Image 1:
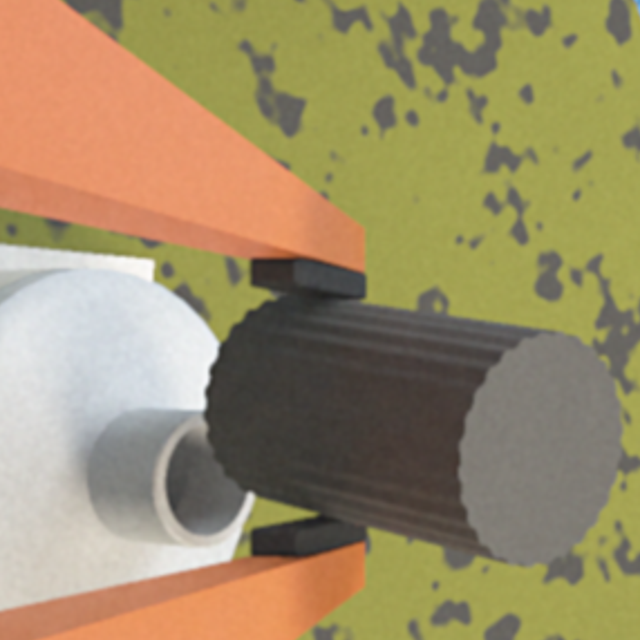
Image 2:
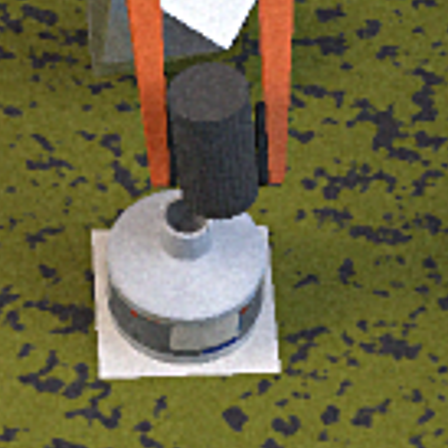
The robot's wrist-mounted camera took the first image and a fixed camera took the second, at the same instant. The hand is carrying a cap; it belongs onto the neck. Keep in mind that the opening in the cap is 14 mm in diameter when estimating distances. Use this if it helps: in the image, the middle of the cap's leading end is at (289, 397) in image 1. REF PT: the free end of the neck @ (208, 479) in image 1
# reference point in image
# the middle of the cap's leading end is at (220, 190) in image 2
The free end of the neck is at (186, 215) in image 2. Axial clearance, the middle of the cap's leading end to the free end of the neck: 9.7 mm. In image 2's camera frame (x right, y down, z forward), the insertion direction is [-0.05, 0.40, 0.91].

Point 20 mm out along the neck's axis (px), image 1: (369, 491)
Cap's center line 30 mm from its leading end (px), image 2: (209, 97)
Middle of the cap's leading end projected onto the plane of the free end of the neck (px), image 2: (219, 215)
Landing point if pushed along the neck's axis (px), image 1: (214, 394)
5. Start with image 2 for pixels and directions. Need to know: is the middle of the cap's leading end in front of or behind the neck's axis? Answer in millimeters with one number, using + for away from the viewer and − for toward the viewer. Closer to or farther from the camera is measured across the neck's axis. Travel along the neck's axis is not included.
0.4
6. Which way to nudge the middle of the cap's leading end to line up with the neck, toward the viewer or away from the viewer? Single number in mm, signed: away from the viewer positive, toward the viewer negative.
-0.4
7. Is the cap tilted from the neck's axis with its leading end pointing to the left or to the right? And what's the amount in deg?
Right, 7 degrees
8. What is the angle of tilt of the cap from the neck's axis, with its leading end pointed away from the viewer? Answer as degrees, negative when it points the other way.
-6
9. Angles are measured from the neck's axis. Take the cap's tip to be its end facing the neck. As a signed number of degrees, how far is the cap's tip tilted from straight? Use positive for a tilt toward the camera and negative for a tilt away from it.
+6°
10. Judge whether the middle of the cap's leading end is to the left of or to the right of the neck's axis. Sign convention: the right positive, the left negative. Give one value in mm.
7.9
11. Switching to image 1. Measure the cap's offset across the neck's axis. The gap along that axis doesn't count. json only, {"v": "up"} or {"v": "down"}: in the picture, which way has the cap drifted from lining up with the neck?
{"v": "up"}
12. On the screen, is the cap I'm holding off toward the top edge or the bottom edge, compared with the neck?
top
